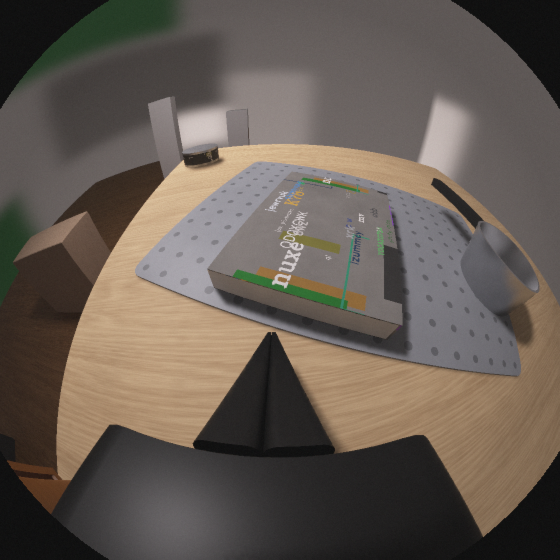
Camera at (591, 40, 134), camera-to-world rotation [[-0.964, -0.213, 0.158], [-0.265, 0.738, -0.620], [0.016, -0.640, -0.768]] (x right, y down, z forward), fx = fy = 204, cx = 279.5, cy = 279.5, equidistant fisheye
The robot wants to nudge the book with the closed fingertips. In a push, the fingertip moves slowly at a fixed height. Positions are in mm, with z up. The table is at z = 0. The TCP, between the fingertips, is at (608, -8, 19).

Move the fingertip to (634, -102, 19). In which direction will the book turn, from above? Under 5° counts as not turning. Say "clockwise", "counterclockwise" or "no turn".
clockwise

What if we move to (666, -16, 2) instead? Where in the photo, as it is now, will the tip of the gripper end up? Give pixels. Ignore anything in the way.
(202, 313)

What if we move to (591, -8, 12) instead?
(297, 346)

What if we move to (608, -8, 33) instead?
(271, 325)

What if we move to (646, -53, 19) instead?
(241, 270)
